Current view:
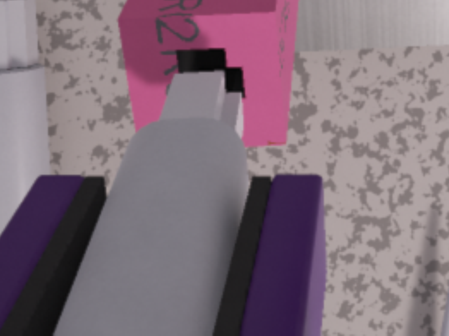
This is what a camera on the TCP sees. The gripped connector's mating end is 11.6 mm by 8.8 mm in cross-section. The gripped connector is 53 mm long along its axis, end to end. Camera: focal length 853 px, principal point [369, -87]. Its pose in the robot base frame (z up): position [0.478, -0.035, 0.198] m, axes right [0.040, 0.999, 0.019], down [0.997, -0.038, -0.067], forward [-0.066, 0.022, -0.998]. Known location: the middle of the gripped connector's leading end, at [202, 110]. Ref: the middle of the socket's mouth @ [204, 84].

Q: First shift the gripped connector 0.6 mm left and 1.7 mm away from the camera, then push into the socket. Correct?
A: Not yet. Tilt the gripped connector's tail end 8 degrees away from the camera, pivoting on its tip. Then make that move, and push it straight in.

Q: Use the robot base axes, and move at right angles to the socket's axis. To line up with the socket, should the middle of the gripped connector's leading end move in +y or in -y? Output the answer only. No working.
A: -y

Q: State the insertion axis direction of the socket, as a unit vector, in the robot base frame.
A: [-0.44, 0.00, -0.90]

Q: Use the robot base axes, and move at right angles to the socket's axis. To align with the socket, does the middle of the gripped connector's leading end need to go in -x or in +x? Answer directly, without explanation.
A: +x

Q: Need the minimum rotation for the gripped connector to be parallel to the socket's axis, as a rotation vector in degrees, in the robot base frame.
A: [2, 7, -1]

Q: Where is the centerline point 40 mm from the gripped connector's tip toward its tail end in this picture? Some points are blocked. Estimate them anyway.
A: [152, 315]

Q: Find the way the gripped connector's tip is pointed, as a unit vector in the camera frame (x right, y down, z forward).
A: [-0.07, -0.25, 0.96]

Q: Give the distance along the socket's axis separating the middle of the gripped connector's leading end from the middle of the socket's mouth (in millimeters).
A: 8.6 mm

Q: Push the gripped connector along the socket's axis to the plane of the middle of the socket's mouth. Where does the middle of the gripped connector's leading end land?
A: [211, 75]
